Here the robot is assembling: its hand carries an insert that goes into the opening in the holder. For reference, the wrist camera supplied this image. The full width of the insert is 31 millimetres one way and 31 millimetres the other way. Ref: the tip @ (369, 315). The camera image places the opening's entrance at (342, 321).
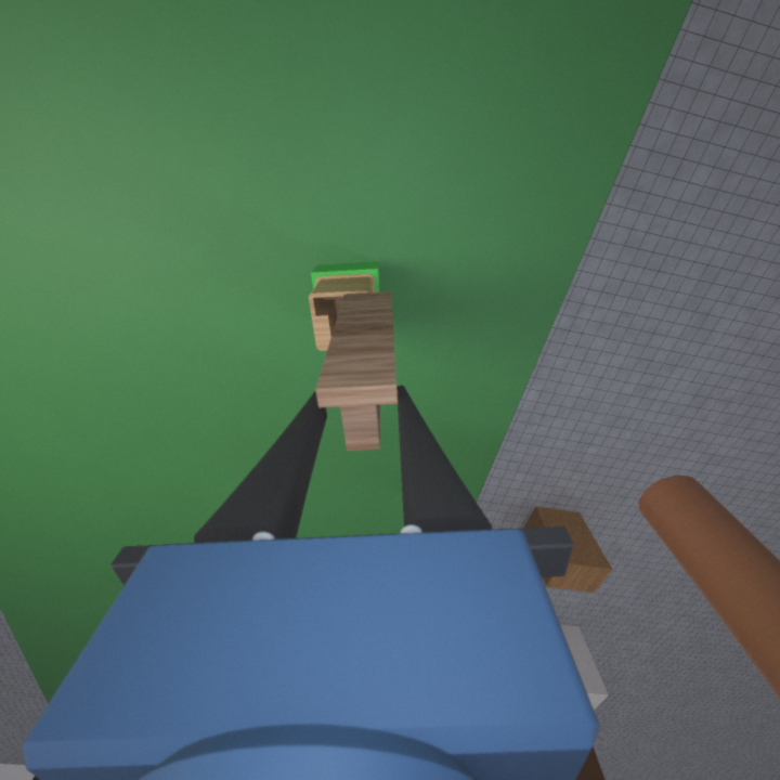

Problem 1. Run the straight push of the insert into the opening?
Not yet. Tilt the insert's tail end 2° toward the camera, pivoting on its tip. Move the insert 1.72 cm left and 1.01 cm away from the camera. Then guide it straight in.
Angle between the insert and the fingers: 2°
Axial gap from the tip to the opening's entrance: 0.33 cm
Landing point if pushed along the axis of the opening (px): (369, 313)
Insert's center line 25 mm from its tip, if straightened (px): (368, 327)
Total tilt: 2°
